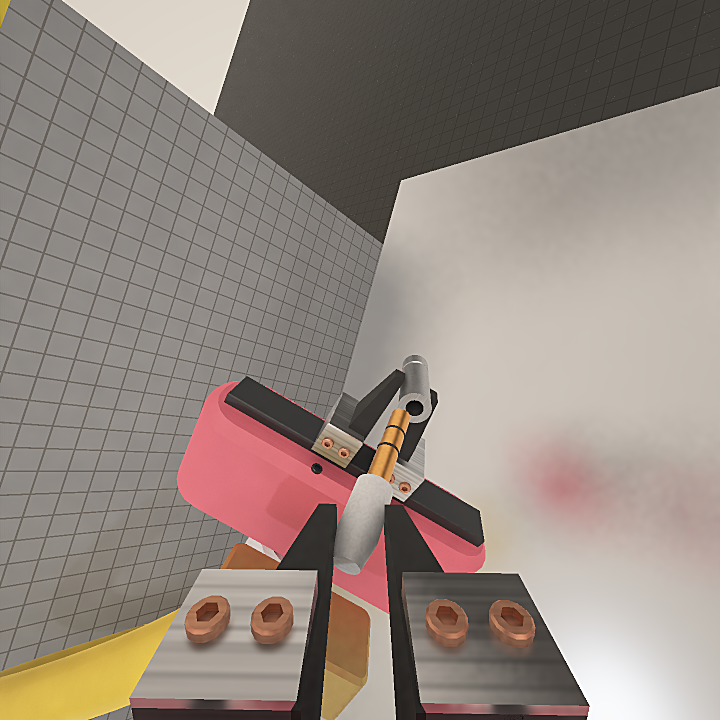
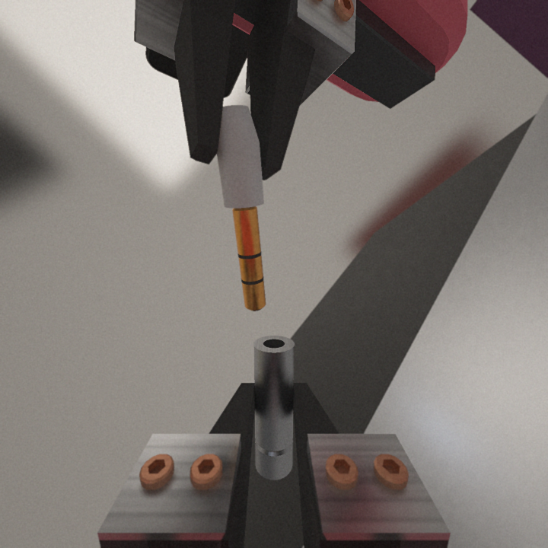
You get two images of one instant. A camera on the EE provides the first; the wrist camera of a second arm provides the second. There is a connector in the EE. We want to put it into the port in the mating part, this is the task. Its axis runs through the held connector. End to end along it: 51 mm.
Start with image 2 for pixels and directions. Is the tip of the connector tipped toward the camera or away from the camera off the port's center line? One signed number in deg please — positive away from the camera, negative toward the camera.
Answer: 15
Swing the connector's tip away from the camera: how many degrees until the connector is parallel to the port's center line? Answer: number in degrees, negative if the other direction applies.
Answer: -15
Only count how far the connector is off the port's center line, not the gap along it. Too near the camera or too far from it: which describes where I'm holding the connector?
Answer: Too far from it.
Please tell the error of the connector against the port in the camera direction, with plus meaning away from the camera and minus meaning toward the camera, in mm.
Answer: +1.0 mm
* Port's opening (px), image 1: (414, 408)
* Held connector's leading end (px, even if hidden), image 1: (401, 414)
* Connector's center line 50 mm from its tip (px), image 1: (347, 562)
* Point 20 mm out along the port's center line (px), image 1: (414, 439)
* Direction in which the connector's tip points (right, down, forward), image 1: [0.33, -0.51, 0.79]
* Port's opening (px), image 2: (274, 343)
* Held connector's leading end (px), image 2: (255, 307)
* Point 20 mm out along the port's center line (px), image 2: (273, 278)
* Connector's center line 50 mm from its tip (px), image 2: (234, 112)
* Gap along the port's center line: 1.11 cm
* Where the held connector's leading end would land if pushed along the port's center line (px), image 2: (256, 342)
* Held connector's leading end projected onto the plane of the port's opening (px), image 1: (402, 399)
